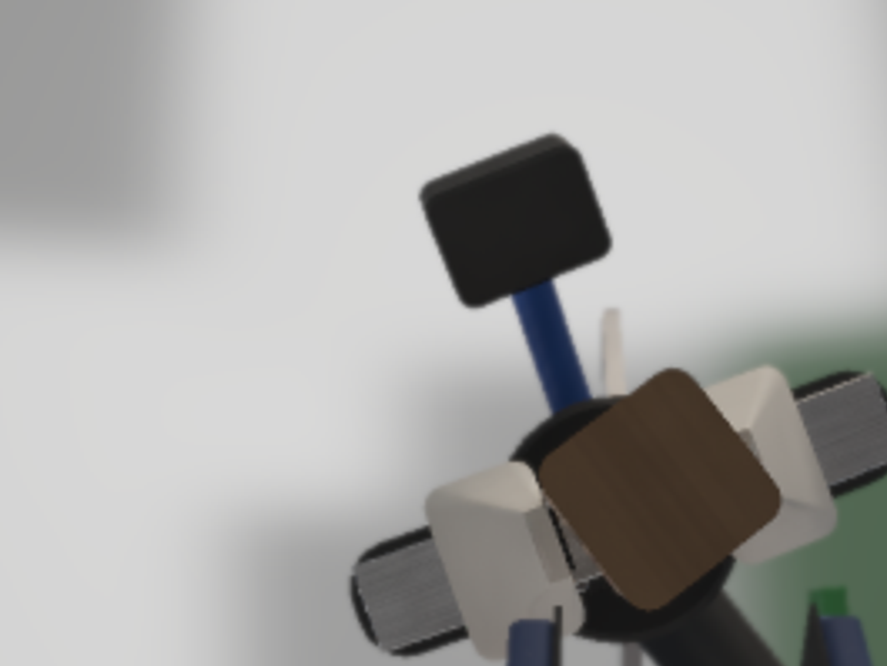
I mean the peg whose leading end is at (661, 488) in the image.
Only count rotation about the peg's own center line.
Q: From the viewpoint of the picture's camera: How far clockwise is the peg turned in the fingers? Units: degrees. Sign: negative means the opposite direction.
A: -17
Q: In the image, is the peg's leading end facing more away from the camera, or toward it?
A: toward
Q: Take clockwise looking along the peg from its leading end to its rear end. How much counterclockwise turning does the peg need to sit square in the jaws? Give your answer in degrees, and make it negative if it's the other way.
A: -17
